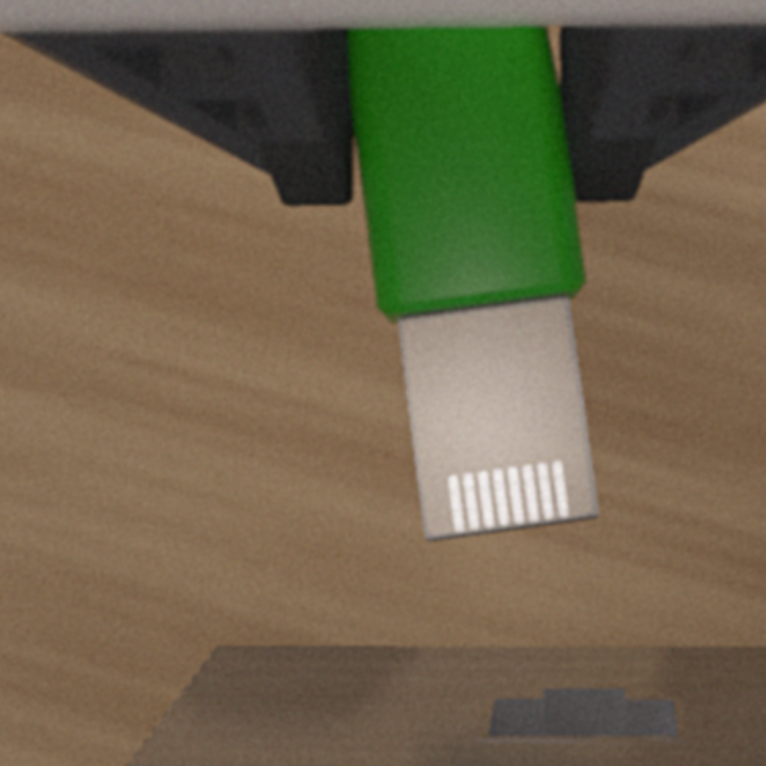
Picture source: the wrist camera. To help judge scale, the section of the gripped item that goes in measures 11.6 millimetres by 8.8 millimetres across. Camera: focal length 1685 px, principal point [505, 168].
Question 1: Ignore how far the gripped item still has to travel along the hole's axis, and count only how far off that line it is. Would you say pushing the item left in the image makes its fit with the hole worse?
Yes
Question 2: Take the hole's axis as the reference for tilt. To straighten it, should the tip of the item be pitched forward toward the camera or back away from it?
The tip should be pitched back away from the camera.
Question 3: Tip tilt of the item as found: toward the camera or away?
As found, the tip is tilted 9° toward the camera.
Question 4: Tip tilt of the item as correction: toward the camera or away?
As correction, the tip should be tilted 9° away from the camera.
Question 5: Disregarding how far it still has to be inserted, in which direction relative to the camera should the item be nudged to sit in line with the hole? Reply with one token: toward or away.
toward
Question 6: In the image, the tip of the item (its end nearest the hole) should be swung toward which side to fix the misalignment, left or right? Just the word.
left
